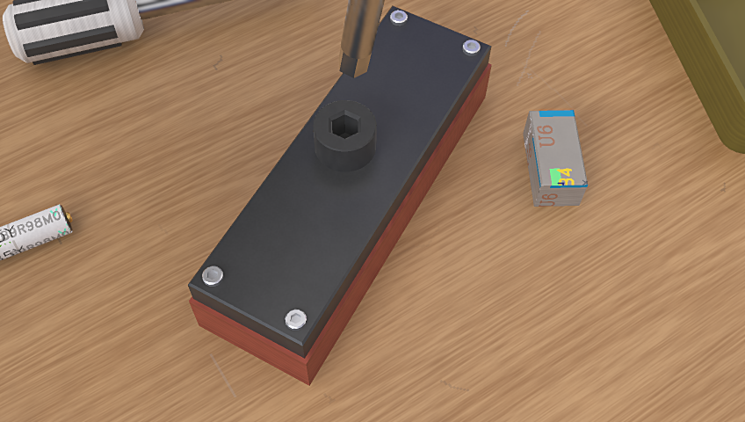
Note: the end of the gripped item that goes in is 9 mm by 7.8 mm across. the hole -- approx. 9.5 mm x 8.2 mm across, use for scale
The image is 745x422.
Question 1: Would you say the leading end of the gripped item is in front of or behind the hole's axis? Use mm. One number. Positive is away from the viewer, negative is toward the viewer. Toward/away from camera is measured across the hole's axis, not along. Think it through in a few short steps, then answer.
Lower end at (352, 65), hole at (344, 124)
Gap along the axis ≈ 29.8 mm
Pushed straight in, it lands at (353, 128)
Its miss has a component of 4.2 px toward the viewer
Scale that way ≈ 2.59 px/mm
Offset = 4.2 / 2.59 = 1.6 mm
Final answer: -1.6
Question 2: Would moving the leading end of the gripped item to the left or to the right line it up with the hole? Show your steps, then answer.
Lower end at (352, 65), hole at (344, 124)
Gap along the axis ≈ 29.8 mm
Pushed straight in, it lands at (353, 128)
Its miss has a component of 8.6 px to the right
Scale that way ≈ 3.2 px/mm
Offset = 8.6 / 3.2 = 2.7 mm
Final answer: Left
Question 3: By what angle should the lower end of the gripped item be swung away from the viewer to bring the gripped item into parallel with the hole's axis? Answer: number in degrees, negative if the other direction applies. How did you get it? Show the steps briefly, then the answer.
Lower end at (352, 65)
20 mm back along its center line: (361, 22)
If it were straight, that would be at (351, 15)
The difference has a component of 6.4 px toward the viewer
At about 2.85 px/mm, that's 6.4 / 2.85 = 2.2 mm
Its tail end leans asin(2.2 / 20) = 6° that way, so its lower end points away from the viewer
Final answer: -6
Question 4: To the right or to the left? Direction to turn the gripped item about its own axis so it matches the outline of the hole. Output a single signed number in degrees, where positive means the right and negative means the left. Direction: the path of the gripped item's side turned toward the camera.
-3
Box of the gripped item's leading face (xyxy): [340, 55, 364, 76]
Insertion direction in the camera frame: [-0.01, 0.51, 0.86]
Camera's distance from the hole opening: 26.8 cm
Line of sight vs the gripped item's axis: 35 deg
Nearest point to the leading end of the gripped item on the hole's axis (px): (342, 61)
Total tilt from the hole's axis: 10 deg
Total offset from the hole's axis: 3.1 mm
